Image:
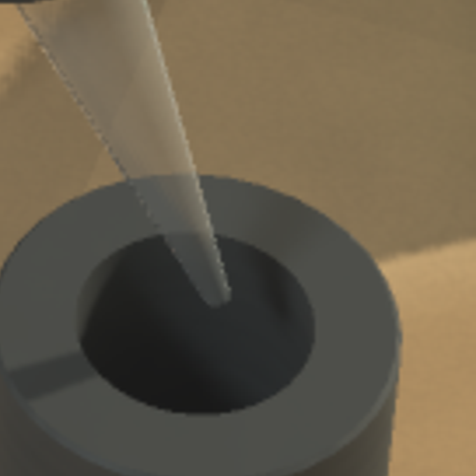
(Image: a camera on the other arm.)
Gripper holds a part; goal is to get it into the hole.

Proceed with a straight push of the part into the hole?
No. Swing the part's upper end 20.2 degrees to the right, pivoting on its leading end. Then push it straight in.
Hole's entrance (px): [194, 321]
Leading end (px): [216, 296]
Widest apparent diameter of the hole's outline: 241 px
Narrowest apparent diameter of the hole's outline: 181 px
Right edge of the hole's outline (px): [315, 331]
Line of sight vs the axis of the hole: 40.9 degrees
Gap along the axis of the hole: 2 mm
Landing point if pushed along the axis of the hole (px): [215, 317]
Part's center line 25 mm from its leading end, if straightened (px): [234, 40]
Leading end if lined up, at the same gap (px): [196, 299]
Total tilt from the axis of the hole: 20.3 degrees
